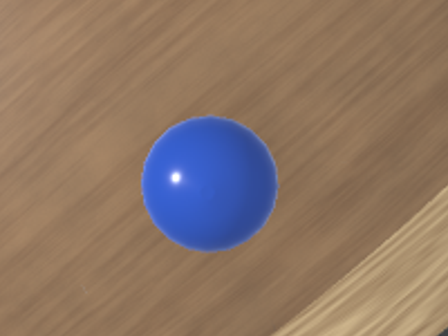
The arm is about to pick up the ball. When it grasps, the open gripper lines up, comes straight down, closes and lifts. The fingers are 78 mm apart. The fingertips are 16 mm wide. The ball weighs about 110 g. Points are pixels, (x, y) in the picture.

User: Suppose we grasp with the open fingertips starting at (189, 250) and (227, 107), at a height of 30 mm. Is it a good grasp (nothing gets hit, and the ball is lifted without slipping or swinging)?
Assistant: Yes.
